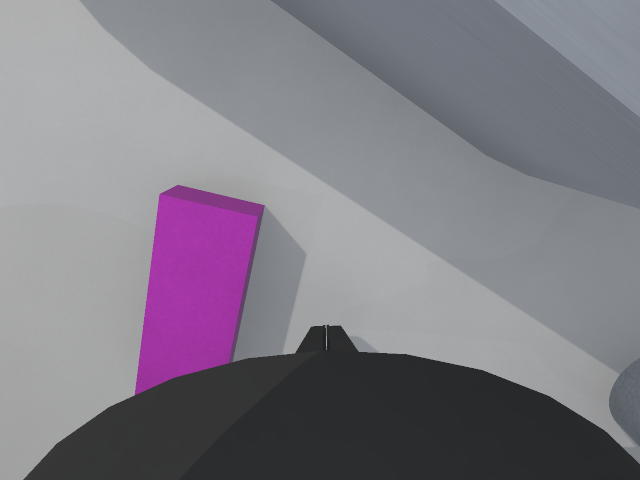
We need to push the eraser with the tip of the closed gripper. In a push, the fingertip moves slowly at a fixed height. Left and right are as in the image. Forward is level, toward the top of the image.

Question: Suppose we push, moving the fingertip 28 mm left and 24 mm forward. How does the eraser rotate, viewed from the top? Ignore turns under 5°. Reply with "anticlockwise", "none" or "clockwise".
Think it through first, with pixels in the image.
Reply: The push goes from [326, 333] to [212, 245].
In the image, it goes mostly left.
The center of mass is at [198, 302].
The push's line passes above the center of mass.
Pushing left, above the center of mass, turns it counterclockwise.
Answer: anticlockwise
